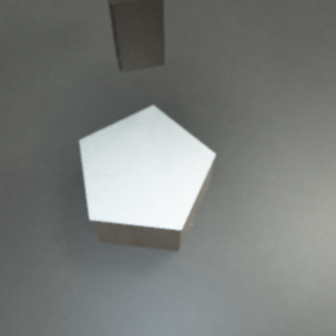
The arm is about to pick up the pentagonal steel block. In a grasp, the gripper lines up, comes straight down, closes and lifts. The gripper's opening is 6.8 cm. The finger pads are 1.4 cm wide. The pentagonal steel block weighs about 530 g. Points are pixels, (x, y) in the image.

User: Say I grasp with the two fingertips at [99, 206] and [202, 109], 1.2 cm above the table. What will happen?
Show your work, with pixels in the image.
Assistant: Way in: a finger hits the pentagonal steel block at [90, 215].
Answer: A finger hits the pentagonal steel block on the way in.
